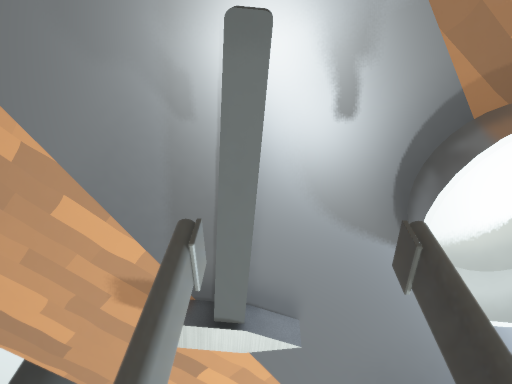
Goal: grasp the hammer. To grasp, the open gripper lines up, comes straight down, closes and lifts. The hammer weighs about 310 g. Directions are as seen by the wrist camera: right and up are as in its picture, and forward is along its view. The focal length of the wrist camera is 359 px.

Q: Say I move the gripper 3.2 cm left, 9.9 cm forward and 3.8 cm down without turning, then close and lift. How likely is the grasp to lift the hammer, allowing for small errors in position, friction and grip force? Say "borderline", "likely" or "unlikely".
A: borderline
